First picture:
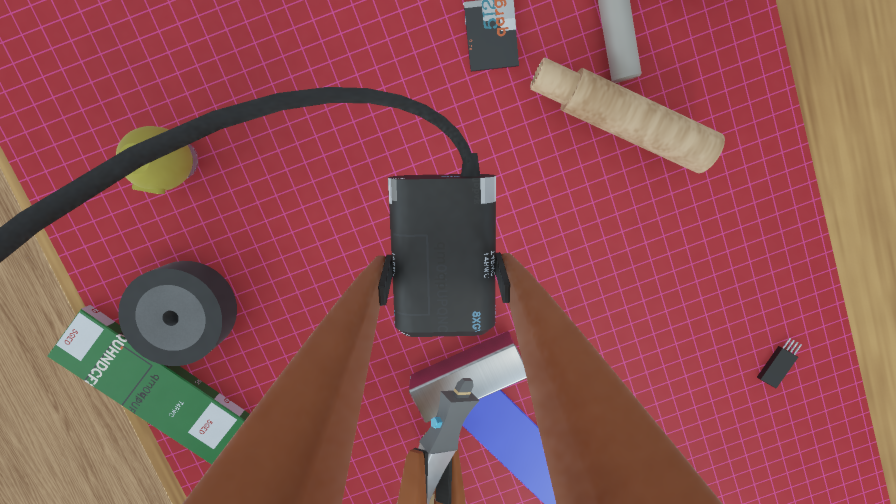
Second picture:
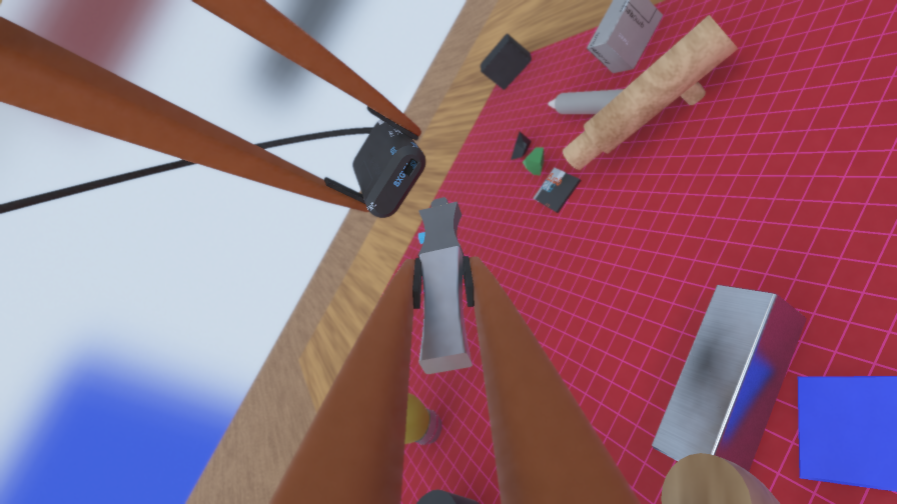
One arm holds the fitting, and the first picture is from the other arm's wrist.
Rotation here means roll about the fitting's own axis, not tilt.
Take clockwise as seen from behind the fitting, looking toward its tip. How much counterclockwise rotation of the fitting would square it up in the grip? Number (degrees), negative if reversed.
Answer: -15
